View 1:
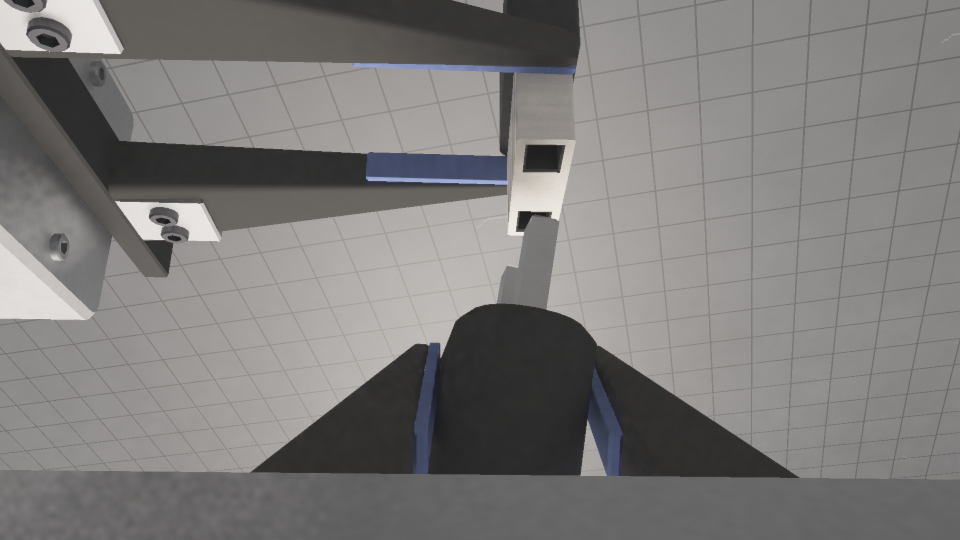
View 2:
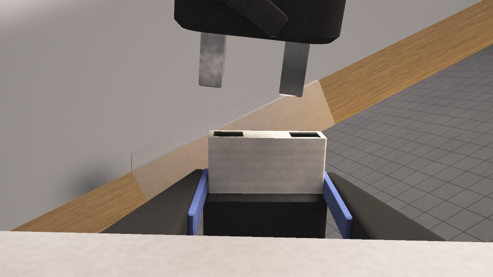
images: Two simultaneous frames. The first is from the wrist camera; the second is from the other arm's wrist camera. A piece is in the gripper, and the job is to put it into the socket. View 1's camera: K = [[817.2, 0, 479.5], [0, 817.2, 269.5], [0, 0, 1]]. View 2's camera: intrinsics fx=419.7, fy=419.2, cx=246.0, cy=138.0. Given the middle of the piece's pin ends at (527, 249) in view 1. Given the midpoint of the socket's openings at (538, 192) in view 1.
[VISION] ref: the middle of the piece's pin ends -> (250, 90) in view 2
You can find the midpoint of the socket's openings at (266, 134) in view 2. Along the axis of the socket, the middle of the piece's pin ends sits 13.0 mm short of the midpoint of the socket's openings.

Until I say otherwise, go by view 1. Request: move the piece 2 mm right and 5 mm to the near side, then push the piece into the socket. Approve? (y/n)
No. That move goes the wrong way. Swing the piece's back end 9° right and 3° to the near side, pivoting on its leading end. Turn it 7° counterclockwise, as seen from its back end. Shift the piece 2 mm right and 5 mm to the far side. Then push it straight in.
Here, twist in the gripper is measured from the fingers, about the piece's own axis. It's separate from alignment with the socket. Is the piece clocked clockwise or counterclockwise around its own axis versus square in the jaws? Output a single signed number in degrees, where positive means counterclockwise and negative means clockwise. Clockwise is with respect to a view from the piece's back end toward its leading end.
-7
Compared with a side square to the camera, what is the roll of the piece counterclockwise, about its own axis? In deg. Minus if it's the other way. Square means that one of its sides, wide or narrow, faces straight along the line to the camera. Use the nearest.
-7
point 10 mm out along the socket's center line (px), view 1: (539, 245)
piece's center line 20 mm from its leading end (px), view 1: (508, 371)
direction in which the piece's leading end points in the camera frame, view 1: [0.17, -0.93, 0.34]
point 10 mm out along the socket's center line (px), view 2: (267, 99)
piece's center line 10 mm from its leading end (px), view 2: (254, 53)
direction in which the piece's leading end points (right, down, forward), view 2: [-0.09, 0.92, 0.39]
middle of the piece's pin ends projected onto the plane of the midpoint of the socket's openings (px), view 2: (249, 135)
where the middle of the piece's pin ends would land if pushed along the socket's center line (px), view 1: (526, 177)
